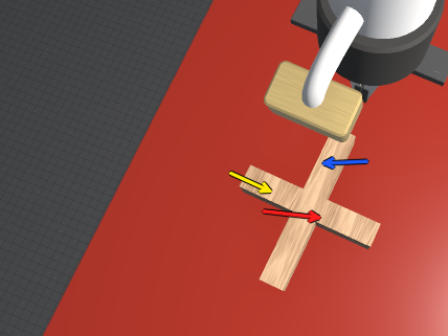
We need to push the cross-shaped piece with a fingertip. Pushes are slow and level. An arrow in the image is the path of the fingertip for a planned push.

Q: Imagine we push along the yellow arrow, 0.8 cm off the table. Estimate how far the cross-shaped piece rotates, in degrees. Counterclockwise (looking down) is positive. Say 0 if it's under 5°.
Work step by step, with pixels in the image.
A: The push goes from (230, 173) to (269, 190).
In the image, it goes mostly right.
The center of mass is at (309, 207).
The push's line passes through the center of mass.
Pushing right, through the center of mass, slides it with almost no turn.
Answer: 0
